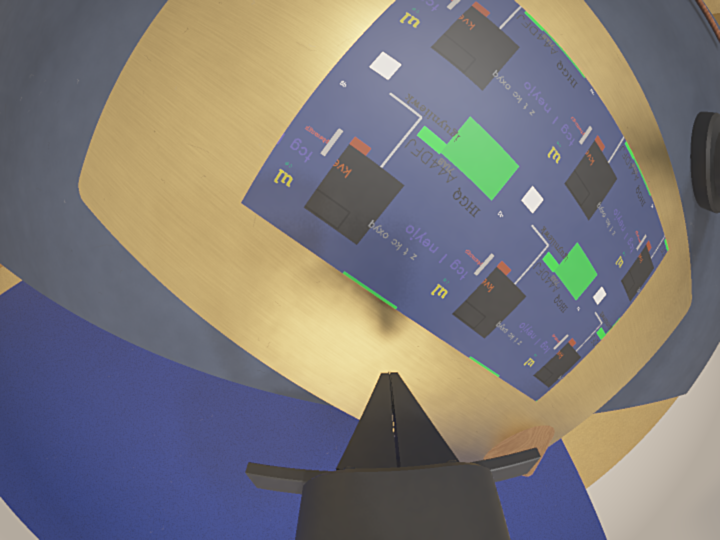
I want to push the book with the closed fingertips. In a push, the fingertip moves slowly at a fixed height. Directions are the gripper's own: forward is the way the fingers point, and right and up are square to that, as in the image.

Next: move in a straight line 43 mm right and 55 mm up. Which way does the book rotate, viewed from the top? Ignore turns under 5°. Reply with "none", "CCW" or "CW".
none

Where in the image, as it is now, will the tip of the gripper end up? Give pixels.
(483, 282)

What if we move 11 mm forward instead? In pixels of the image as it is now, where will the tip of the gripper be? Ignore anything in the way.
(387, 363)

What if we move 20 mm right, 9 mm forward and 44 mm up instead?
(430, 296)

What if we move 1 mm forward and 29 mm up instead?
(390, 333)

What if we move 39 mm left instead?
(317, 376)

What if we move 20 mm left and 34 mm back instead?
(348, 428)
